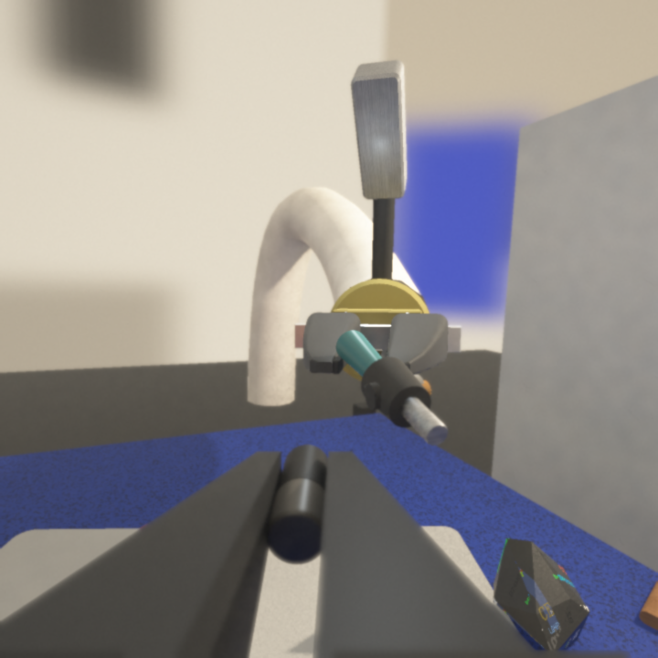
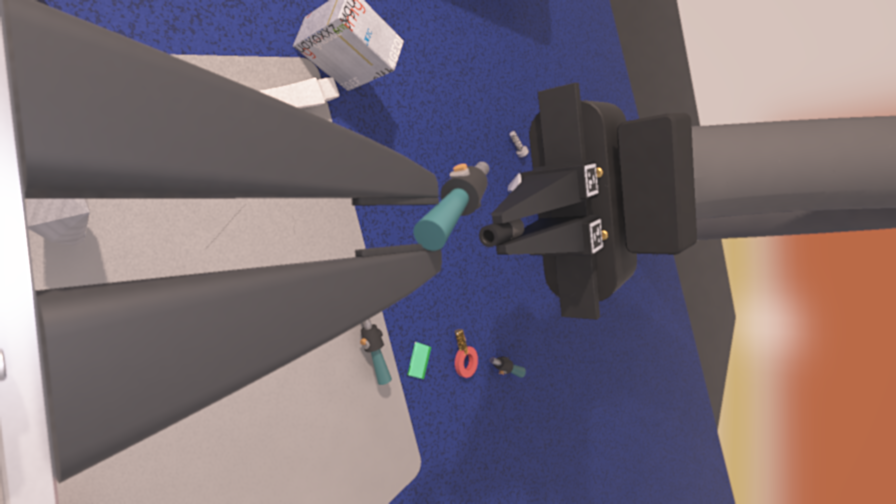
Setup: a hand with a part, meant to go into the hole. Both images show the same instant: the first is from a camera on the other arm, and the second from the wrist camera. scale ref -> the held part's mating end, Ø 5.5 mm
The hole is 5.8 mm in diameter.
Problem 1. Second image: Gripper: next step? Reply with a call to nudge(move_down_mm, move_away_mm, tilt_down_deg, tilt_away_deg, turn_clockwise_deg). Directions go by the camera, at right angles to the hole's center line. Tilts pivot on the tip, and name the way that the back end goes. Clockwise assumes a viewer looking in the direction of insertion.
nudge(27.5, 8.9, -20, 8, 0)
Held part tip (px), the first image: [437, 435]
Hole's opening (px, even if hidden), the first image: [306, 465]
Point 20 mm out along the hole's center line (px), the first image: [312, 428]
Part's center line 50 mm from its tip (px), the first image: [355, 350]
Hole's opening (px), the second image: [488, 236]
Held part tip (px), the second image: [482, 168]
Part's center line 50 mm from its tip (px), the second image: [434, 228]
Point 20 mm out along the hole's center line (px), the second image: [460, 246]
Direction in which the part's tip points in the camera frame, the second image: [0.36, -0.52, 0.77]
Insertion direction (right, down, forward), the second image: [0.60, -0.23, 0.77]
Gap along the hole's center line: 4.7 mm
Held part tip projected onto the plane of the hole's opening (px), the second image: [489, 167]
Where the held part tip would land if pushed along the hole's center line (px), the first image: [442, 444]
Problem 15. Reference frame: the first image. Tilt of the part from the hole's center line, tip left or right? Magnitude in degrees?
Right, 16°
